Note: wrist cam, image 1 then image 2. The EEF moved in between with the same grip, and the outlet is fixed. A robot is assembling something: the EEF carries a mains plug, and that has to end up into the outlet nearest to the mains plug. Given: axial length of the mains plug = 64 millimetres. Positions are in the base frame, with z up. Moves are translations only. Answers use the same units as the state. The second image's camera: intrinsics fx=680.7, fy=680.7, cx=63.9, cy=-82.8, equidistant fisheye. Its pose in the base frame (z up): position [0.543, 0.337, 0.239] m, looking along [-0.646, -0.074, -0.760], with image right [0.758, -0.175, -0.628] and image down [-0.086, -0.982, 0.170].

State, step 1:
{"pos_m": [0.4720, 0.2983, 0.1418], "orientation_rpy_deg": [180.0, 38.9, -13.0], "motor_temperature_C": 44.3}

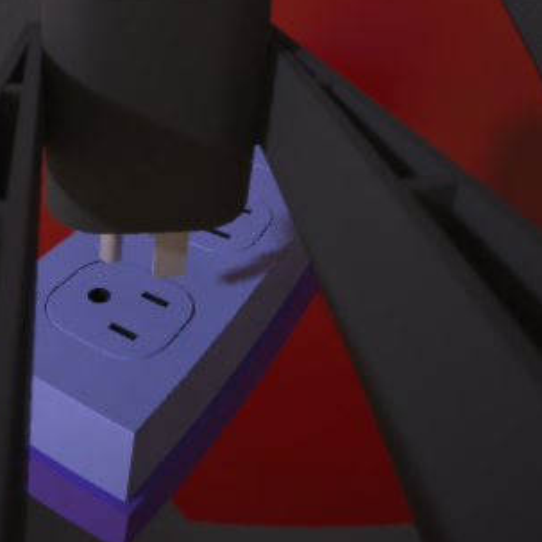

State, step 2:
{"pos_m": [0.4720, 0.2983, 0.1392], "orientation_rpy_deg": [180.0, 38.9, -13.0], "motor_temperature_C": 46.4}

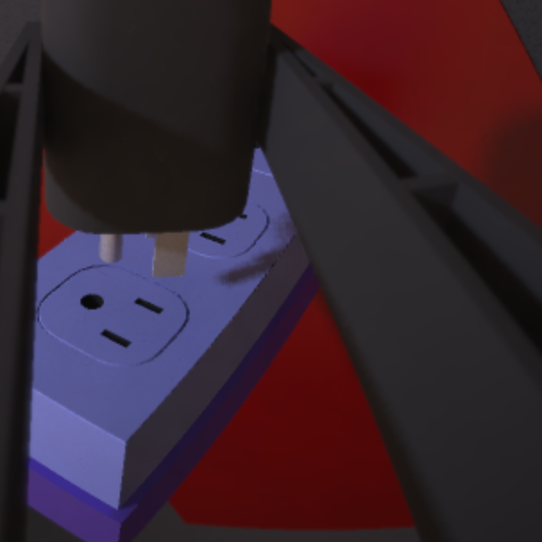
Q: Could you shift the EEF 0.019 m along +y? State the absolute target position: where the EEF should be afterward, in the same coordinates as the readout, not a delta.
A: [0.4720, 0.3173, 0.1392]
